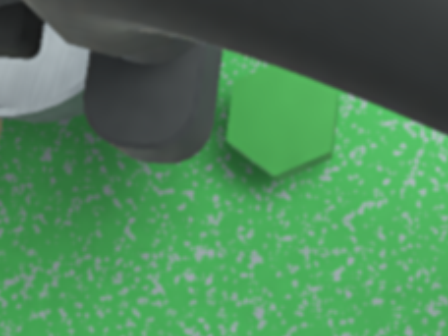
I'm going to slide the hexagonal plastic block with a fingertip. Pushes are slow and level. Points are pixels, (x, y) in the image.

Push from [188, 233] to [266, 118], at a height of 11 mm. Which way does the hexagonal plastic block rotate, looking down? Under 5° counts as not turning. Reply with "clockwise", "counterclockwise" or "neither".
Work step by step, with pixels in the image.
In the image, it goes mostly up.
The center of mass is at [284, 120].
The push's line passes left of the center of mass.
Pushing up, left of the center of mass, turns it clockwise.
Answer: clockwise
